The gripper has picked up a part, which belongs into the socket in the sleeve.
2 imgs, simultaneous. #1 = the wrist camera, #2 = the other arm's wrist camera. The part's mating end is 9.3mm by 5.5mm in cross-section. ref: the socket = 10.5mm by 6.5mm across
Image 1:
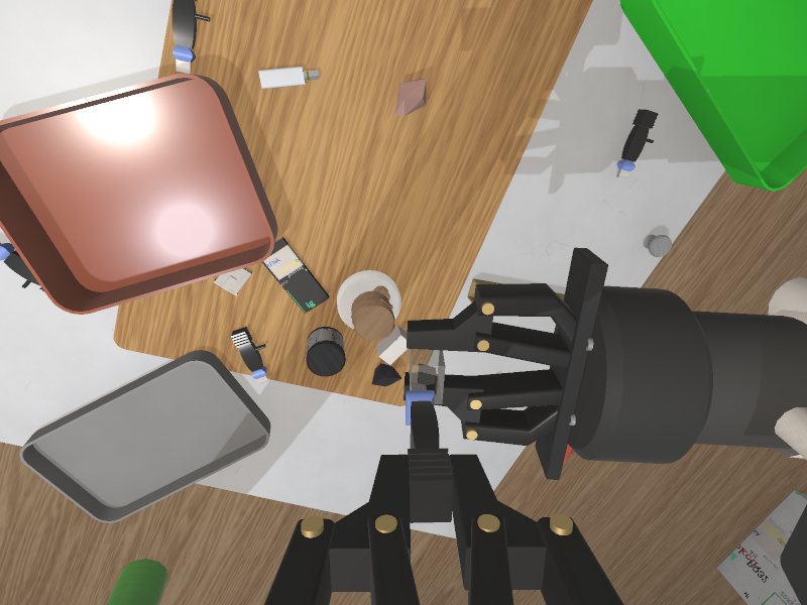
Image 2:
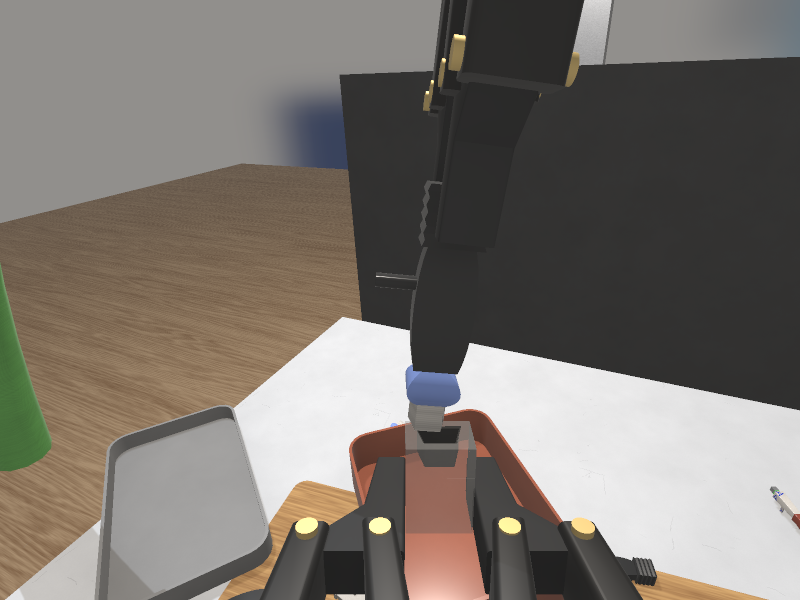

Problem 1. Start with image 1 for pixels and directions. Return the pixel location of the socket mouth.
[427, 385]
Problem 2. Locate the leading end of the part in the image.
[418, 392]
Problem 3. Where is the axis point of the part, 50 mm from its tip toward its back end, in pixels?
[428, 480]
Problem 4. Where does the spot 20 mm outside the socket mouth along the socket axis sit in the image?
[430, 418]
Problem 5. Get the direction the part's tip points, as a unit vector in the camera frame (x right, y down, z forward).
[-0.04, -0.29, 0.96]
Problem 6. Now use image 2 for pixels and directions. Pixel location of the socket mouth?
[439, 434]
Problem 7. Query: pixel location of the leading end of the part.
[426, 425]
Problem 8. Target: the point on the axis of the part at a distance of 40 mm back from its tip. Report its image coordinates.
[447, 270]
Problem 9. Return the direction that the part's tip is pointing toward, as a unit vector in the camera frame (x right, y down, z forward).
[-0.10, 0.94, 0.31]
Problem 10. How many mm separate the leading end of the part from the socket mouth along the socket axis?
1 mm
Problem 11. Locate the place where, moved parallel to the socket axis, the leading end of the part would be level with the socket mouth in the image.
[426, 427]
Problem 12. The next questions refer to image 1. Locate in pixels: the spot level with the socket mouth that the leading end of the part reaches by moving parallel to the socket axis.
[418, 391]
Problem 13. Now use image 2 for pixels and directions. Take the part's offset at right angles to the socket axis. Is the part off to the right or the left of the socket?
It's off to the left.
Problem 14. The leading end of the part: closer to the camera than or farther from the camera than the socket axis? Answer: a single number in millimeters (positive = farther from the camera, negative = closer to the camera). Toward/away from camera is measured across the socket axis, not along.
3
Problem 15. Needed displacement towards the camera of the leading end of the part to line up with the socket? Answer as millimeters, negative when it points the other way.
3
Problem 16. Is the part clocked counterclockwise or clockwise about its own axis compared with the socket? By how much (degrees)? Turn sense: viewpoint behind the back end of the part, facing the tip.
Counterclockwise, 2°
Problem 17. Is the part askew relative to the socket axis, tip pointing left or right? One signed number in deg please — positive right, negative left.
-6
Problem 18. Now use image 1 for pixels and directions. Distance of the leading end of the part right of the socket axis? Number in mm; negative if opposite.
-4
